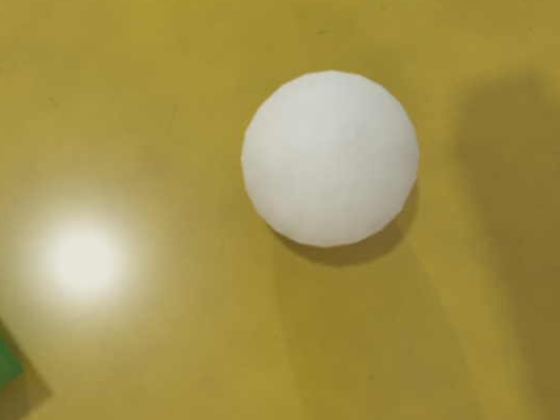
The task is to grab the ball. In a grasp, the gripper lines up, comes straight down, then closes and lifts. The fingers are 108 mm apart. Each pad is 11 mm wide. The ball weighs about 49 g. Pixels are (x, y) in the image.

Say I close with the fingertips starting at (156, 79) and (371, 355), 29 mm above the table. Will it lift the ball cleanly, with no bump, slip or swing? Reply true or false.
false
